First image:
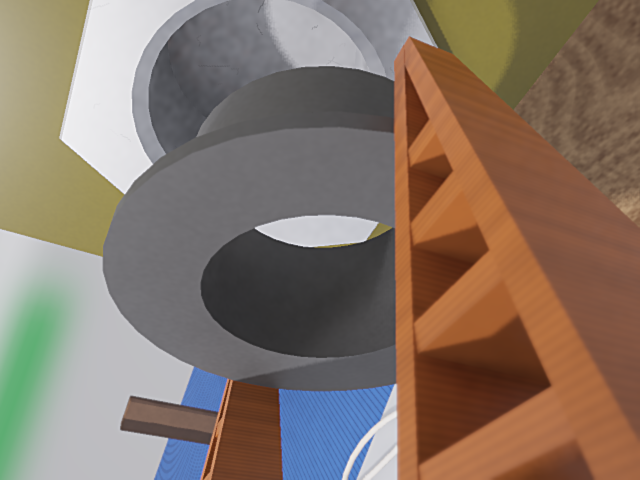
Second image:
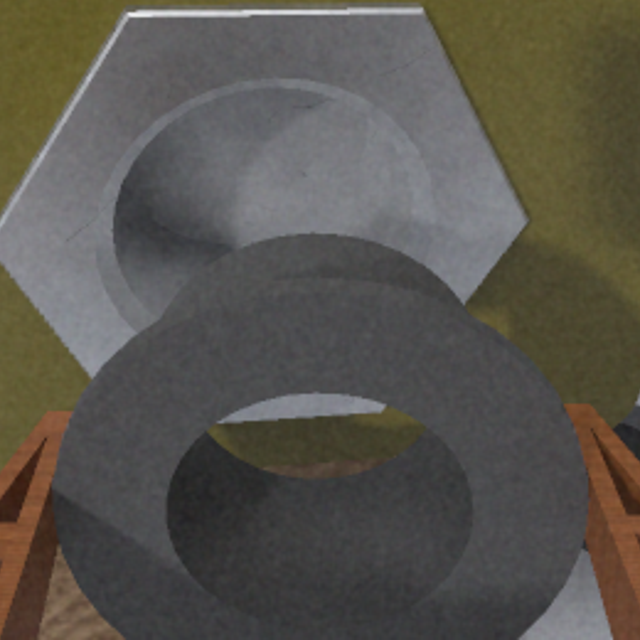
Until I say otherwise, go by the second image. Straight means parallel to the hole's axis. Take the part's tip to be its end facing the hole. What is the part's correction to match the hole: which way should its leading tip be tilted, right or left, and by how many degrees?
Left, 9 degrees

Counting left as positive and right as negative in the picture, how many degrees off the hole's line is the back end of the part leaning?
9°

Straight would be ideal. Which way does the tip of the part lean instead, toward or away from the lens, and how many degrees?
Away from the lens, 3°

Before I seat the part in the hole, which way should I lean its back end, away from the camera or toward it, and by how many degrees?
Away from the camera, by 3 degrees.

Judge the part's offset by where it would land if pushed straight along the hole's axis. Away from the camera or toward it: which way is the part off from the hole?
away

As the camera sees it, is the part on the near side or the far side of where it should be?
the far side

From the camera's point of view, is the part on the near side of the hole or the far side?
The far side.

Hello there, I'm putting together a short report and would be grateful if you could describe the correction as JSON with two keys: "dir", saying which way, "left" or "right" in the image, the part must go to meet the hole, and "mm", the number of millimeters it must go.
{"dir": "left", "mm": 0.9}

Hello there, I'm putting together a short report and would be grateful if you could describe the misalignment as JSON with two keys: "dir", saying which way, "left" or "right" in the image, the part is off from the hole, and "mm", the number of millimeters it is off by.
{"dir": "right", "mm": 0.9}

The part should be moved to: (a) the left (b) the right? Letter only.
a
